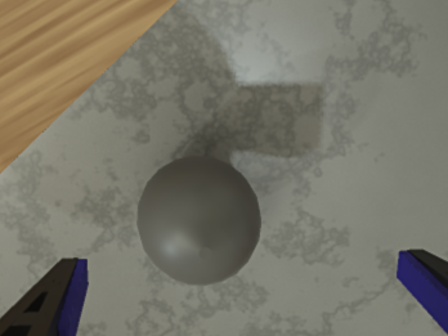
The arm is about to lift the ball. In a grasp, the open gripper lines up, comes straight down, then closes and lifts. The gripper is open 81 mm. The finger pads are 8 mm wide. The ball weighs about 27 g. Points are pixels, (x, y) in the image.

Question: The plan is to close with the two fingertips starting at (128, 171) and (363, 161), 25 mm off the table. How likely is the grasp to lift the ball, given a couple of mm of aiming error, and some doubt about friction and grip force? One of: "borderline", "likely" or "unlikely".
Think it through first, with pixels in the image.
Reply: Way in: clear.
The fingers overlap it by 12 mm from their tips.
They only catch its edge, so the first finger pushes it aside.
Answer: unlikely
